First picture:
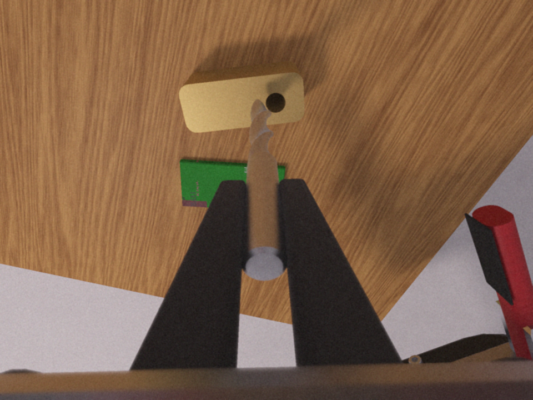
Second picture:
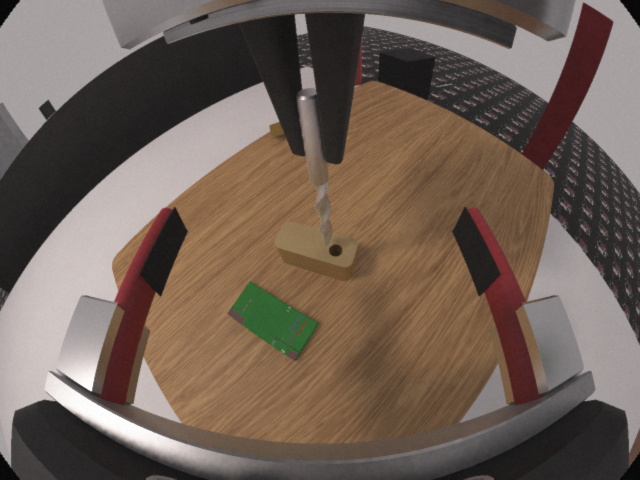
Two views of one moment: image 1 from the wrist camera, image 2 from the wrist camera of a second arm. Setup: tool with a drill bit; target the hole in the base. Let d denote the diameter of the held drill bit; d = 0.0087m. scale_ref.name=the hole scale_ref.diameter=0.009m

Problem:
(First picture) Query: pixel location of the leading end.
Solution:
(260, 108)
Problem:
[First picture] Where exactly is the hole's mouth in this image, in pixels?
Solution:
(275, 102)
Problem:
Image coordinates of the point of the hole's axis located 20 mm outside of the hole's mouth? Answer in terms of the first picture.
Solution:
(277, 117)
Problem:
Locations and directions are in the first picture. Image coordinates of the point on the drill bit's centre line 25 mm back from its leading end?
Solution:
(261, 129)
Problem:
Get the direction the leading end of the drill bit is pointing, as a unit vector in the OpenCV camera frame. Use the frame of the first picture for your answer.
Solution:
[-0.02, -0.54, 0.84]
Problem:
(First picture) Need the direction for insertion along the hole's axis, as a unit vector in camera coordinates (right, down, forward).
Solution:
[-0.02, -0.54, 0.84]
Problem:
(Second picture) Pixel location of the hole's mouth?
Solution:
(335, 250)
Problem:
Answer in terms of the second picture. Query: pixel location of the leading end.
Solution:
(326, 238)
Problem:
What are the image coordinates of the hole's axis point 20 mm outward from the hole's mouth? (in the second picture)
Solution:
(334, 234)
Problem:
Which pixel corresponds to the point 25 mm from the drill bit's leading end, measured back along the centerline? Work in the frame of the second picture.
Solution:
(323, 215)
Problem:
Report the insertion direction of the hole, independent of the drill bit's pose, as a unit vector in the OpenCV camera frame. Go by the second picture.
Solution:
[0.08, 0.50, 0.86]
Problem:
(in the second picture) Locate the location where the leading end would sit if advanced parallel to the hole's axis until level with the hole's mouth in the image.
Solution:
(326, 246)
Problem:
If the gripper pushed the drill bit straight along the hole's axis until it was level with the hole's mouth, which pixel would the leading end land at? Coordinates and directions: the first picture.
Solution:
(260, 101)
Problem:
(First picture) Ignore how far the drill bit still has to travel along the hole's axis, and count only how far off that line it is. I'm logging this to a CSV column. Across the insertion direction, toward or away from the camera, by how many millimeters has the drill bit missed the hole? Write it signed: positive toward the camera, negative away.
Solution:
1.2
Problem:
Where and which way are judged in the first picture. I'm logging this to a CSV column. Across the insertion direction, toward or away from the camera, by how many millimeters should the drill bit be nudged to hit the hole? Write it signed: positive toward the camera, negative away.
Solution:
-1.2
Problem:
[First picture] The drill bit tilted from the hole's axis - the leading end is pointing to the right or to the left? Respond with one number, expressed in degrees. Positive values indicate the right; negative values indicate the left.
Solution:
0
